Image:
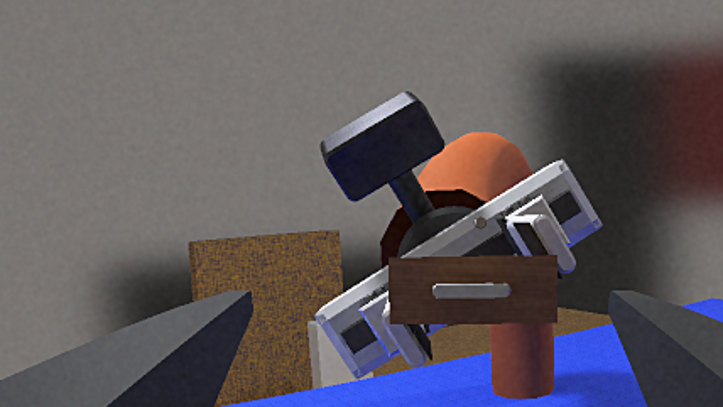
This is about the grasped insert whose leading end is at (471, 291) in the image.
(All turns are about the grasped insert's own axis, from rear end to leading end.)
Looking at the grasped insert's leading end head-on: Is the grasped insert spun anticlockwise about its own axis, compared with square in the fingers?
no
